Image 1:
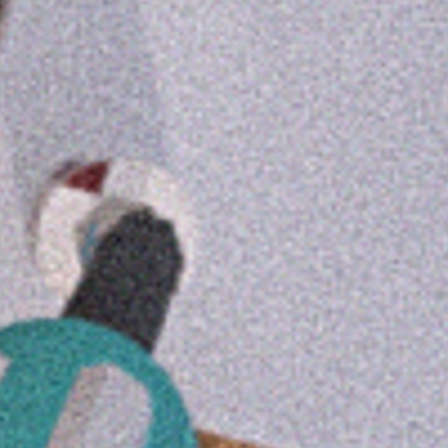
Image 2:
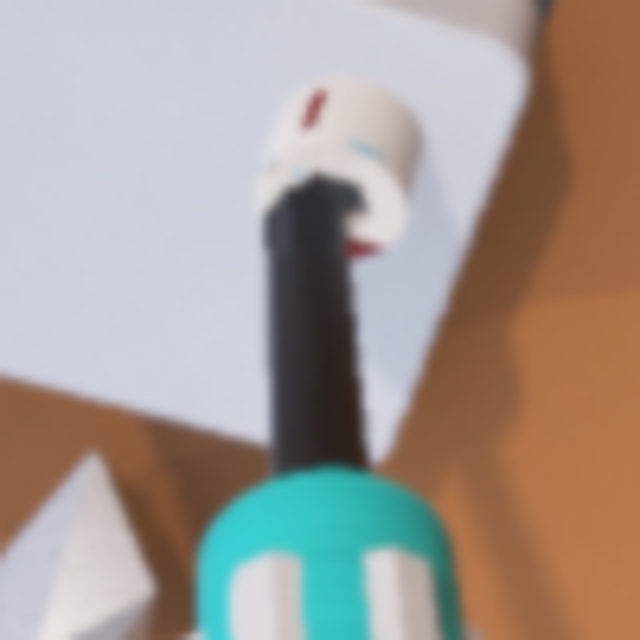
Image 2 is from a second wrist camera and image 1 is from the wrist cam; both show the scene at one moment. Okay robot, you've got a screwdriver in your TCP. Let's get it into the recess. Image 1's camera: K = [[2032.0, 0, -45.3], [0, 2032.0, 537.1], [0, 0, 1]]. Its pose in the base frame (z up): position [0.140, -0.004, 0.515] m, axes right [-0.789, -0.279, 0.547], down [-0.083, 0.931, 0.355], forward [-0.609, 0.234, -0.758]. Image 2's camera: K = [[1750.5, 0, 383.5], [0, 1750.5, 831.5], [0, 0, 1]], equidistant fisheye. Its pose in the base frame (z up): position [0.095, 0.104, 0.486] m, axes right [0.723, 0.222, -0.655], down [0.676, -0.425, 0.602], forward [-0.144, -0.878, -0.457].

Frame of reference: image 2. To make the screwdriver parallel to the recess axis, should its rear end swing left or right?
left
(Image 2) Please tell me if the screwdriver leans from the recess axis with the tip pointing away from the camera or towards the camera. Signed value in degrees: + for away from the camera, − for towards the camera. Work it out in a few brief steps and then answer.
Tip at (304, 213)
30 mm back along its center line: (319, 453)
If it were straight, that would be at (215, 503)
The difference has a component of 61.9 px towards the camera
At about 9.21 px/mm, that's 61.9 / 9.21 = 6.7 mm
Its rear end leans asin(6.7 / 30) = 13° that way, so its tip points away from the camera
Answer: +13
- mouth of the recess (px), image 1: (118, 240)
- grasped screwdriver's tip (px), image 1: (142, 249)
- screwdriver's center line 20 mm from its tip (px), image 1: (106, 333)
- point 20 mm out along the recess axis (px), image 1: (156, 276)
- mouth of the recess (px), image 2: (330, 204)
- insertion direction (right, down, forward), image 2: [0.18, -0.87, 0.46]
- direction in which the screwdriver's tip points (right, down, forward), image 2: [-0.07, -0.79, 0.61]
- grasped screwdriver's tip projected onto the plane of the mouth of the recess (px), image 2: (309, 198)
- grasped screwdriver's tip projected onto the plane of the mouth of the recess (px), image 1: (139, 246)
